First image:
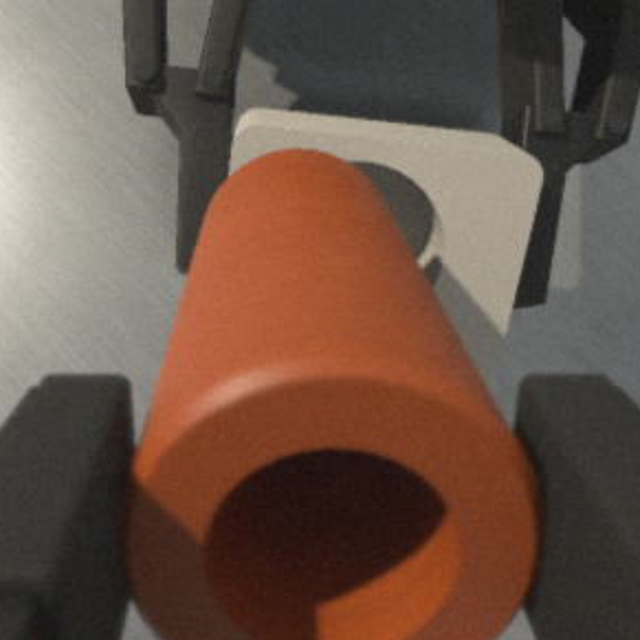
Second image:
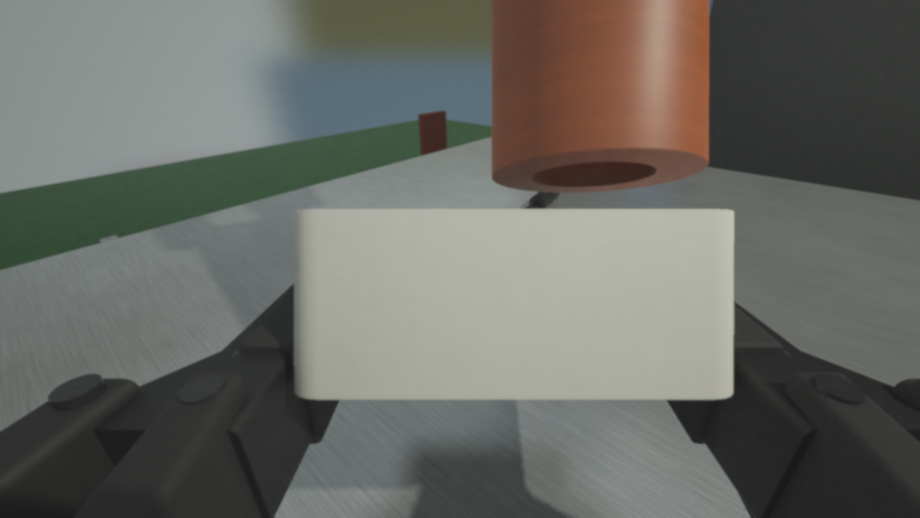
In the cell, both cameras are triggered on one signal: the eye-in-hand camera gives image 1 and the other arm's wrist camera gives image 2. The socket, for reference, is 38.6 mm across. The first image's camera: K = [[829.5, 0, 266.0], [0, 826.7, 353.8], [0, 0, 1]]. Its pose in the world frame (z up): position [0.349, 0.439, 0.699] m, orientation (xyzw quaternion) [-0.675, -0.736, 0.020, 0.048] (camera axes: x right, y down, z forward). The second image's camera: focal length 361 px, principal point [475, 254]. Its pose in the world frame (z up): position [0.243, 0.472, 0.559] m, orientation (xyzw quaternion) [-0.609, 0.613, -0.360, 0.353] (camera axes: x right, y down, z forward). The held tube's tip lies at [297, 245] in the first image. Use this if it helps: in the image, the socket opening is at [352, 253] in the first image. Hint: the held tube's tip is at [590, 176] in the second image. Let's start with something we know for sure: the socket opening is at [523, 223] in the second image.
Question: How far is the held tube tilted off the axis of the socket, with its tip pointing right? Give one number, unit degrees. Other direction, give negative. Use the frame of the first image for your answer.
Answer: 0

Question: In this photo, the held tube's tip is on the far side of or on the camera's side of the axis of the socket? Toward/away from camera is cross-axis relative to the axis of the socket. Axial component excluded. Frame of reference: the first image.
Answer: Camera's side

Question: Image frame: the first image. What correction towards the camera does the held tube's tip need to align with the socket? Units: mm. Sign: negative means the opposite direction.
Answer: -6.9

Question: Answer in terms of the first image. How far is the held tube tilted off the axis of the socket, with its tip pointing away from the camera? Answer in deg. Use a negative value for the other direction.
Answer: 0

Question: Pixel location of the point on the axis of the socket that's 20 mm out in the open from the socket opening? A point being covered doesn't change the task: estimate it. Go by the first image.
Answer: [362, 283]

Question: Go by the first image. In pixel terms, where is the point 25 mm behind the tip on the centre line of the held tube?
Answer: [301, 285]

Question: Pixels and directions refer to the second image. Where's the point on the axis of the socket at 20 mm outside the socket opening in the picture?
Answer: [524, 123]

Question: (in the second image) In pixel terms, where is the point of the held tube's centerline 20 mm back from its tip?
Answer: [590, 72]

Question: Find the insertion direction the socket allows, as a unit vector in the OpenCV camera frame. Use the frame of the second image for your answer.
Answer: [0.00, 1.00, 0.01]

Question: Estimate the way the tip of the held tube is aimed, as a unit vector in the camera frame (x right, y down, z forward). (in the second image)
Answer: [0.00, 1.00, 0.01]

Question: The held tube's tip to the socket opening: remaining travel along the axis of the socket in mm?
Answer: 8.8 mm

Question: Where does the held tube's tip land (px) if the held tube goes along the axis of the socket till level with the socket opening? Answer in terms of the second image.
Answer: [590, 222]

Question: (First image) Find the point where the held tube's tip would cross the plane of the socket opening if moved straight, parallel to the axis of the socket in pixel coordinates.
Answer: [295, 233]
